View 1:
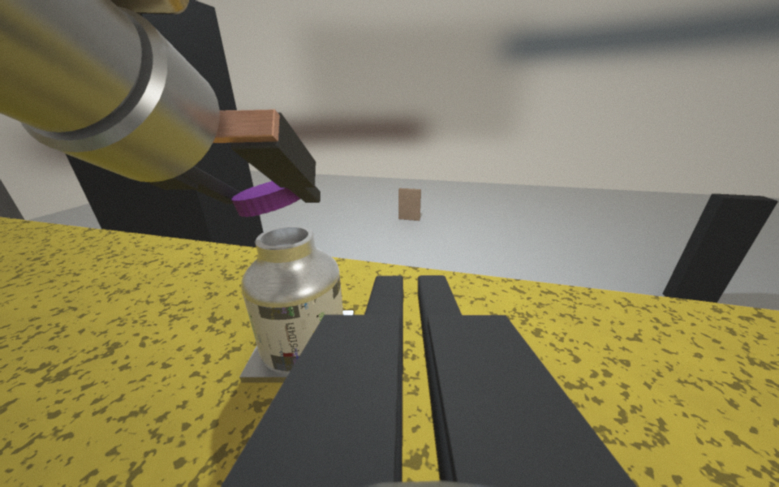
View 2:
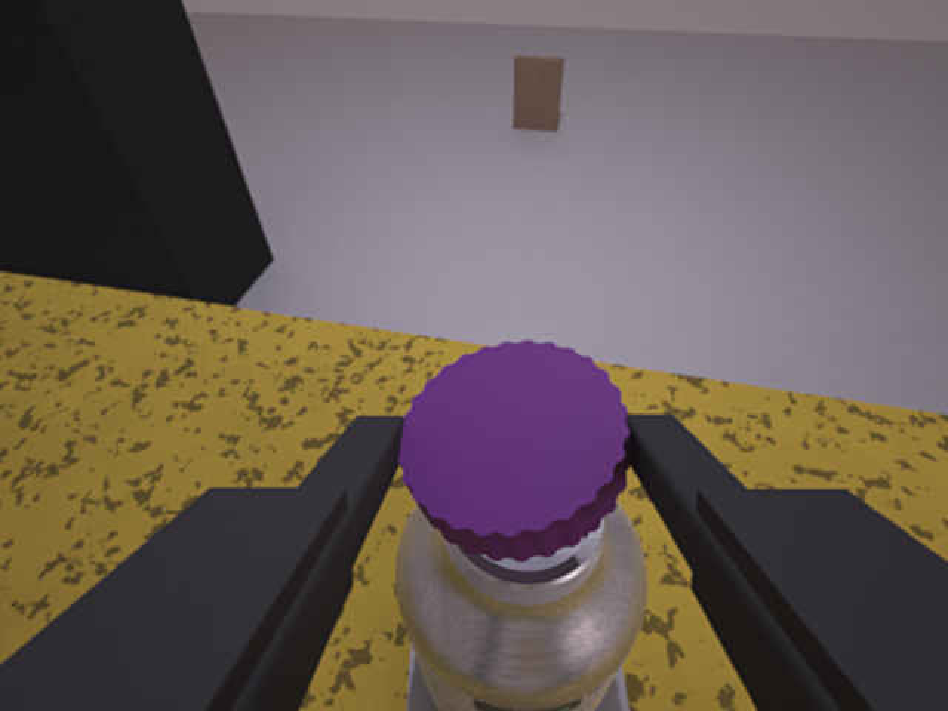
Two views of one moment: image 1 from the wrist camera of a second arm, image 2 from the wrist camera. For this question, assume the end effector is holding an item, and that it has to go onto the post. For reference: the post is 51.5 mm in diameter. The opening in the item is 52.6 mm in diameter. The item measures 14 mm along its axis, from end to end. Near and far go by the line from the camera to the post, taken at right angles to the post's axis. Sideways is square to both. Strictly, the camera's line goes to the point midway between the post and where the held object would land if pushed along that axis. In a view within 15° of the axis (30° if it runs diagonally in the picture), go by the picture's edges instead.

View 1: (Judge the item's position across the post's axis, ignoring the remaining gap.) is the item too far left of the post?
yes

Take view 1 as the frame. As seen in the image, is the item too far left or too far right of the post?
Too far left

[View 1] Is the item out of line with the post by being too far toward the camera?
Yes

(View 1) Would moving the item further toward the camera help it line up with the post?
No

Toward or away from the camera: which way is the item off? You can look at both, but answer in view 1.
Toward the camera

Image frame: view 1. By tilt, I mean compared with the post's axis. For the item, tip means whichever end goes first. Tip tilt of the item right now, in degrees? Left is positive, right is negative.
-11°

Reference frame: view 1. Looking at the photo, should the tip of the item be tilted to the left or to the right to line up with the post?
To the left.

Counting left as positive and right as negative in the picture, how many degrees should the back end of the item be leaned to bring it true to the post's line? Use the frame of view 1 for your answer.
-11°
